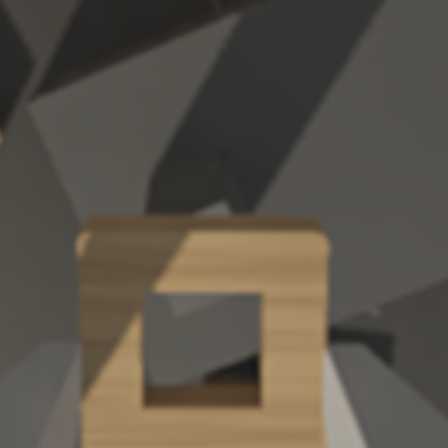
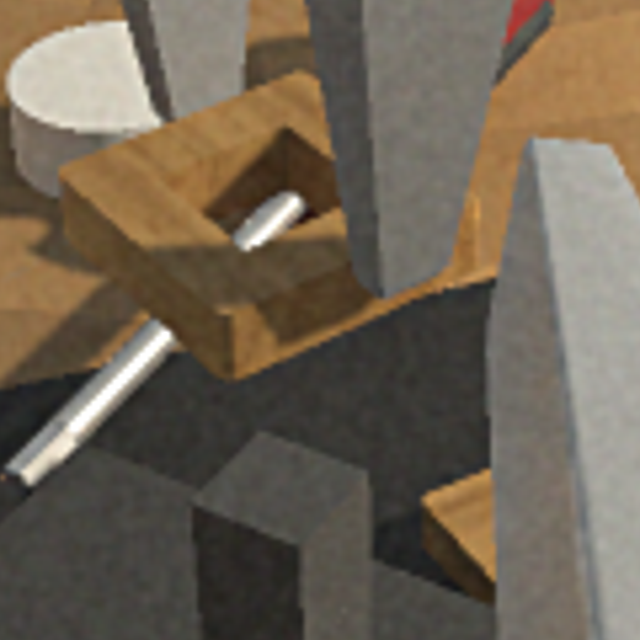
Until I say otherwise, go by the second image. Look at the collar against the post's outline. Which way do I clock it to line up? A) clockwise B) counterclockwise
B
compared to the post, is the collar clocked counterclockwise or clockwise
clockwise
